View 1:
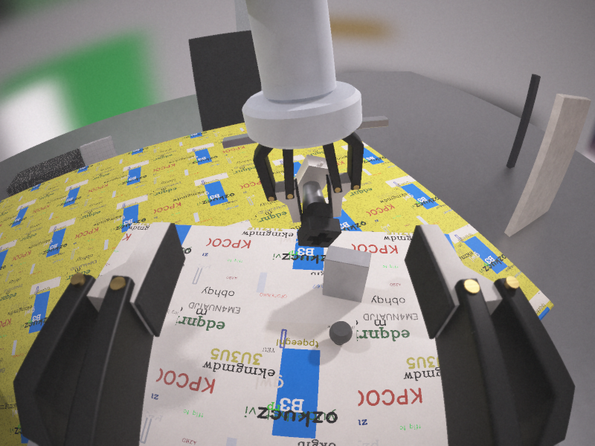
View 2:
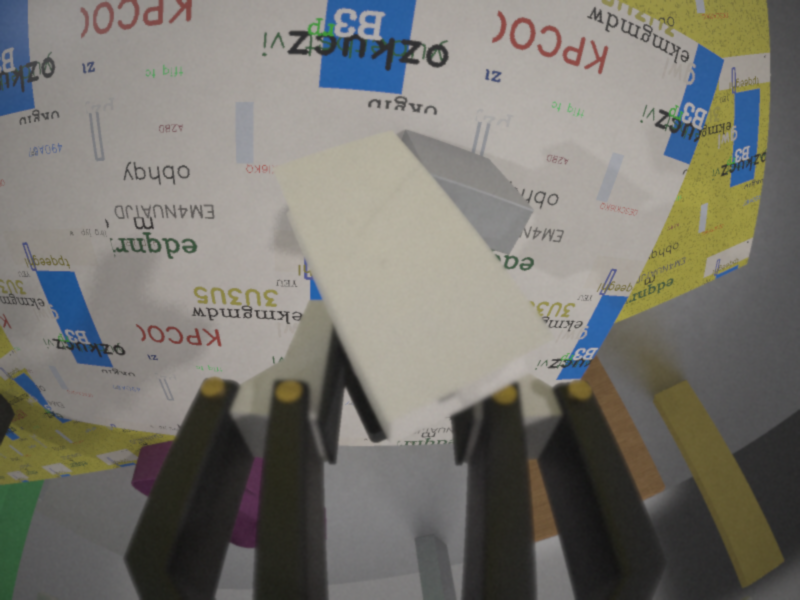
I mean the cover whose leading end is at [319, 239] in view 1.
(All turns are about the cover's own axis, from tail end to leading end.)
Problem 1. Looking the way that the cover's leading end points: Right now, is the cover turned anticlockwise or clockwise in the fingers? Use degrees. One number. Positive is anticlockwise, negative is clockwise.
26
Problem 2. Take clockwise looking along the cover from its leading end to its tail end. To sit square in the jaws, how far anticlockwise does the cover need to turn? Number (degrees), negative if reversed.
26
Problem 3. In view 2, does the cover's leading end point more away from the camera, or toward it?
Away
